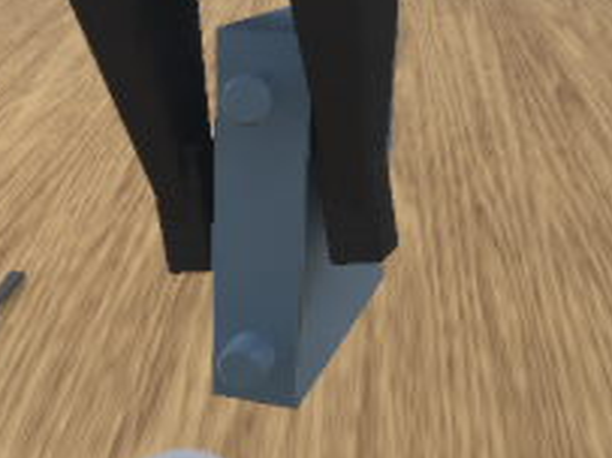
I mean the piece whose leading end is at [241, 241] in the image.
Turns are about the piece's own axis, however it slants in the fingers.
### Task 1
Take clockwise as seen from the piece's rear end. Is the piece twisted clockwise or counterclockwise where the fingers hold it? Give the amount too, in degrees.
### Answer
Counterclockwise, 12°
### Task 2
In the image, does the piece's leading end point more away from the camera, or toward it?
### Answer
Toward
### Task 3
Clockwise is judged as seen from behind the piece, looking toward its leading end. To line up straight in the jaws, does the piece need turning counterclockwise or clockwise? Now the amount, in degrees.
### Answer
Clockwise, 12°
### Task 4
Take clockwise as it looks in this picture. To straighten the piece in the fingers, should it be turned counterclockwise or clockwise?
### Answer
Counterclockwise
